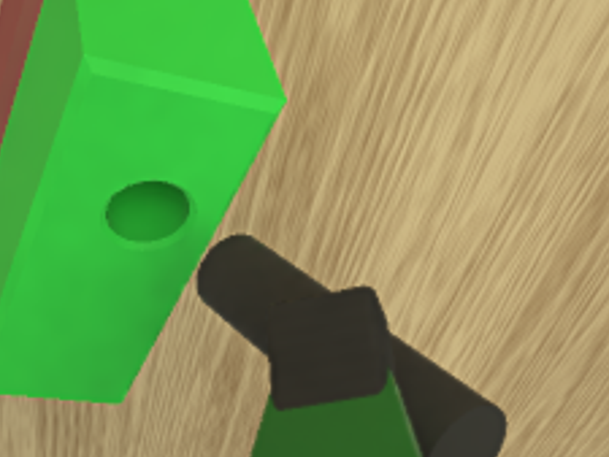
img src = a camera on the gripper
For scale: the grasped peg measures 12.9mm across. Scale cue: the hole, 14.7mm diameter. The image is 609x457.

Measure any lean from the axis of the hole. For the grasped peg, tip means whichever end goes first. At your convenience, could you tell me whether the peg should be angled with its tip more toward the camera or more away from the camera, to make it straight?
Toward
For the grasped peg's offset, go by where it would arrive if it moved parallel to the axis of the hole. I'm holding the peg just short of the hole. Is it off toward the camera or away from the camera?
It's off toward the camera.
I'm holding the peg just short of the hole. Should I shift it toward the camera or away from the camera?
I should shift it away from the camera.
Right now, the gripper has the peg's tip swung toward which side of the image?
Left
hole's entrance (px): (148, 216)
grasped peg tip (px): (231, 271)
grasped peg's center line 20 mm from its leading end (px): (310, 333)
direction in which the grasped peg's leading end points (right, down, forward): [-0.50, -0.40, 0.77]
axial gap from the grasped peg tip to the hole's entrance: 19 mm
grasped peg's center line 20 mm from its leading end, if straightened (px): (258, 376)
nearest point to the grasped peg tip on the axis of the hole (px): (163, 298)
